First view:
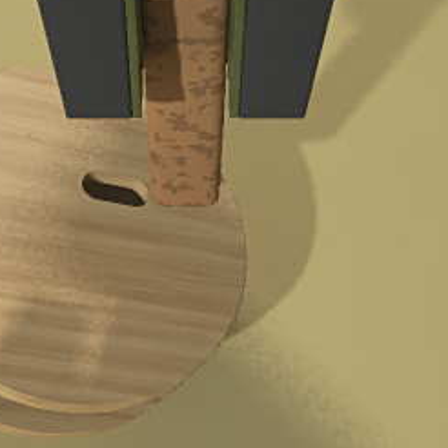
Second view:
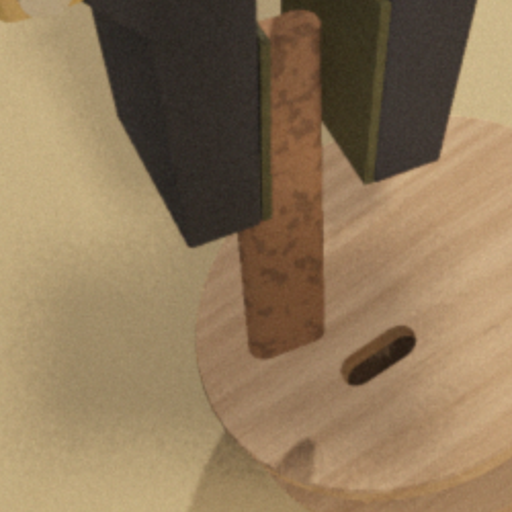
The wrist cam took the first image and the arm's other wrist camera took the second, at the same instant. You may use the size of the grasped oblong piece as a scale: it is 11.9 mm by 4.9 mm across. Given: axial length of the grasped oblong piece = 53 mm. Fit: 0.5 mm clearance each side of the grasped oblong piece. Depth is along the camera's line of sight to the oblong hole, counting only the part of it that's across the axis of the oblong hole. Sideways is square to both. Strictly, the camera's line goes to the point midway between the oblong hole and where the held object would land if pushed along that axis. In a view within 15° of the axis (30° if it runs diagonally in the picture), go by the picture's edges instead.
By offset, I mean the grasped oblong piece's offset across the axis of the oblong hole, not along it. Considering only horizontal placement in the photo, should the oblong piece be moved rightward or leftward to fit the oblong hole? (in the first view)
It should be moved leftward.
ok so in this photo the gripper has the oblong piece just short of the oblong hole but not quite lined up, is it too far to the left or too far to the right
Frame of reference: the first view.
too far to the right
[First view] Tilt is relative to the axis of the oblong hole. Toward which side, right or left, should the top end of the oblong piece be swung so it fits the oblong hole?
right
